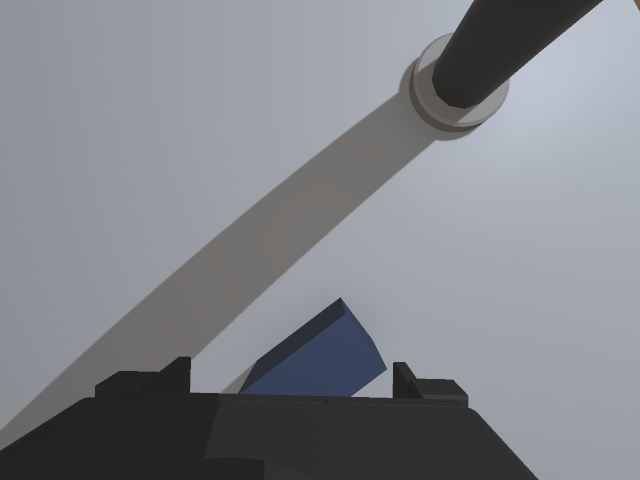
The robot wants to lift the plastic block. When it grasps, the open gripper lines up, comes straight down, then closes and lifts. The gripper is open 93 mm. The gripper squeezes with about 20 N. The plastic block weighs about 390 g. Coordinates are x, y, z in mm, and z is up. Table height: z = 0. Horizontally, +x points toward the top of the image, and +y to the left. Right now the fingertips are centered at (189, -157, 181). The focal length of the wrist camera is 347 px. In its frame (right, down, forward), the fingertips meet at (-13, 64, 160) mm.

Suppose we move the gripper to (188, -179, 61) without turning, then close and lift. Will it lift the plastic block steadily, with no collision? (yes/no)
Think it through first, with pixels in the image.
Open fingertips: (274, 320) and (390, 323)
Their height above the table: 61 mm
Way in: clear.
The fingers overlap it by 21 mm from their tips.
They meet a corner or a slope.
That's too steep for friction to hold.
Answer: no

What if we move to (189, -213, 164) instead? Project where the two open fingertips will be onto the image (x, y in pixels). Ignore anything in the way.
(313, 363) and (497, 368)

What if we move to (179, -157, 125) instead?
(225, 357) and (374, 361)

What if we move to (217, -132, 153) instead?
(165, 303) and (335, 307)

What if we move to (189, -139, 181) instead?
(151, 375) and (352, 380)
